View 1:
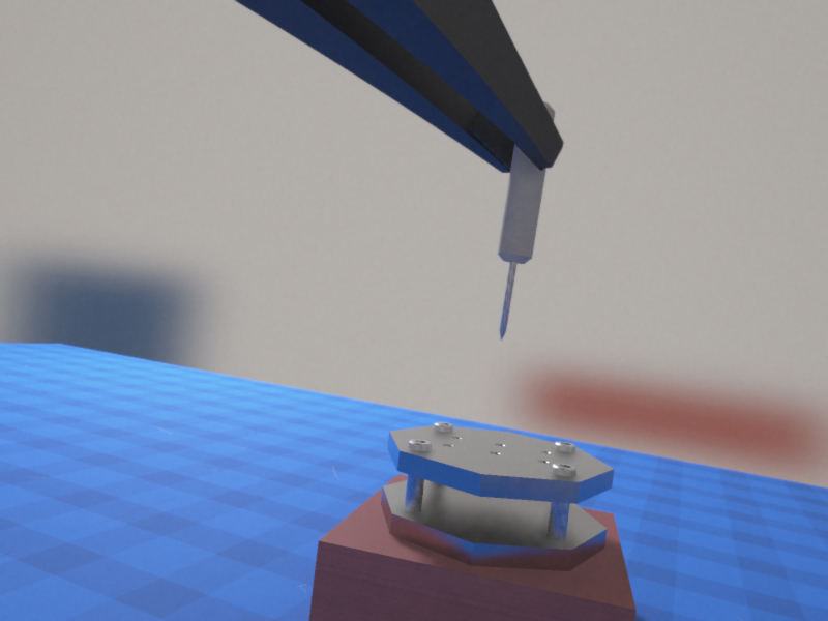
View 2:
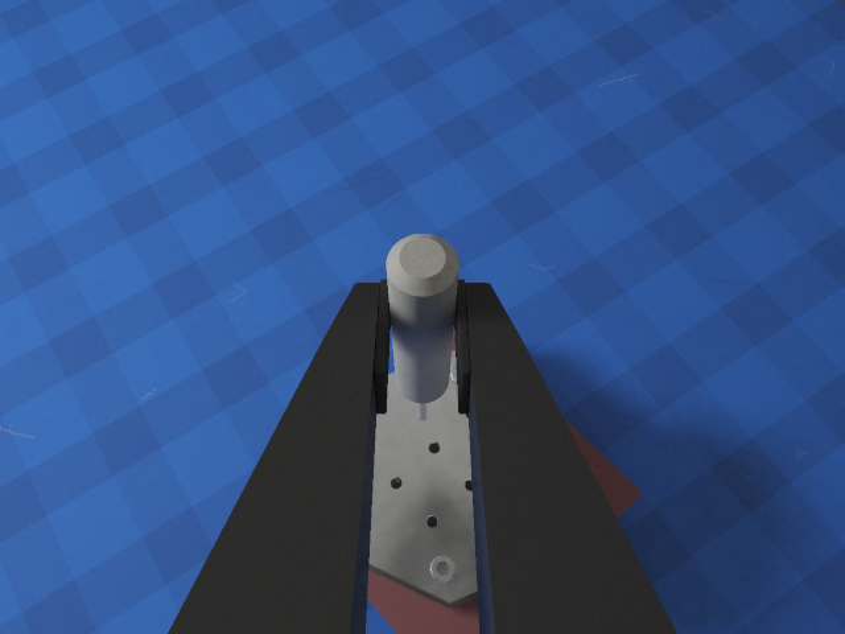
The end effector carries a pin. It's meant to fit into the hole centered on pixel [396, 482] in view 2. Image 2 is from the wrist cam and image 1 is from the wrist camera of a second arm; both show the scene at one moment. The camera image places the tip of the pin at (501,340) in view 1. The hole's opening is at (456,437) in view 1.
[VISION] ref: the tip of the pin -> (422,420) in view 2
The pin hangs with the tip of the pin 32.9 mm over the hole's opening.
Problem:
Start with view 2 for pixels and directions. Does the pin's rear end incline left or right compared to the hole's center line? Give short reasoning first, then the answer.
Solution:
Leading end at (422,420)
50 mm back along its center line: (422,329)
If it were straight, that would be at (411,334)
The difference has a component of 10.8 px right
At about 5.65 px/mm, that's 10.8 / 5.65 = 1.9 mm
Its rear end leans asin(1.9 / 50) = 2° that way, so its leading end points left
Answer: right
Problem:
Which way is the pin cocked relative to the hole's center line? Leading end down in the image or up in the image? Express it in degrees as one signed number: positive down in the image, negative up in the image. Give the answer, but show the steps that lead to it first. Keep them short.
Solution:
Leading end at (422,420)
50 mm back along its center line: (422,329)
If it were straight, that would be at (411,334)
The difference has a component of 4.7 px up in the image
At about 5.17 px/mm, that's 4.7 / 5.17 = 0.9 mm
Its rear end leans asin(0.9 / 50) = 1° that way, so its leading end points down in the image
Answer: +1
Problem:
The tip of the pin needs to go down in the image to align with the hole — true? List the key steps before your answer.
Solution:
Leading end at (422,420), hole at (396,482)
Gap along the axis ≈ 32.9 mm
Pushed straight in, it lands at (427,457)
Its miss has a component of 24.8 px up in the image
Scale that way ≈ 3.66 px/mm
Offset = 24.8 / 3.66 = 6.8 mm
Answer: yes
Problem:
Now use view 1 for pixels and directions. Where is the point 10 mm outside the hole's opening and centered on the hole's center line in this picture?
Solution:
(460,406)
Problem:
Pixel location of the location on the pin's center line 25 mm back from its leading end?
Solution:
(513,262)
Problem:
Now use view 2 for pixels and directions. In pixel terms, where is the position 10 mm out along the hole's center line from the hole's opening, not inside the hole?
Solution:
(393,473)
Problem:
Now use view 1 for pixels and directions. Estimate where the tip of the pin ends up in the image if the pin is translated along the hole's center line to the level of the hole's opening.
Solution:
(489,443)
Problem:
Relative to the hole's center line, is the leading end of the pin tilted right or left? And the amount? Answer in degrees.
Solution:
2° left
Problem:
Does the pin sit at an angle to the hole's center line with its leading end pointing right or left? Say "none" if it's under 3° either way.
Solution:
none
